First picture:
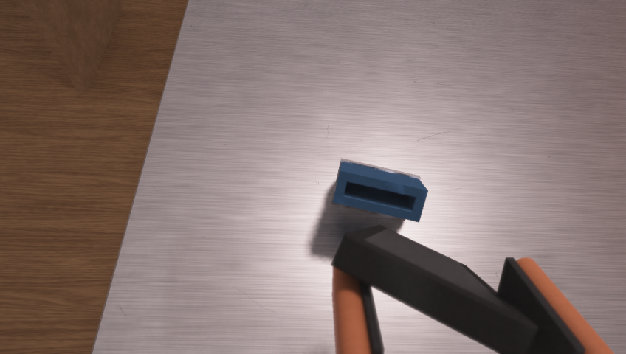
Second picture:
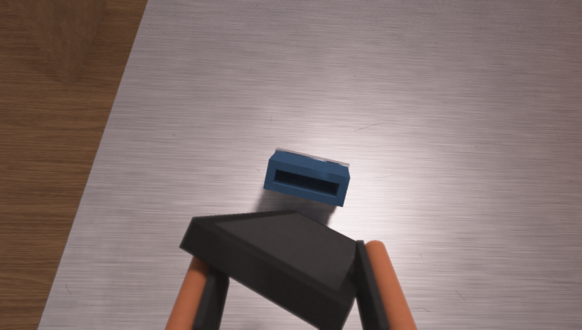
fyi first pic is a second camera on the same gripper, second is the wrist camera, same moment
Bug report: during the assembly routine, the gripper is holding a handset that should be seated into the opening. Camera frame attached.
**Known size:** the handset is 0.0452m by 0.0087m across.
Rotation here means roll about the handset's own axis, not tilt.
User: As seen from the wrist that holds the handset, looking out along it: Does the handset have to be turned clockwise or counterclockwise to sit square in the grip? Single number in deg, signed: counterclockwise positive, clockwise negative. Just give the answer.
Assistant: 25.4

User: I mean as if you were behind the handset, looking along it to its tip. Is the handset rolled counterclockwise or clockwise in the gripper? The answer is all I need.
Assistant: clockwise

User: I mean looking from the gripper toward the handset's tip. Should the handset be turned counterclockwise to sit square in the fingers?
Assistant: yes
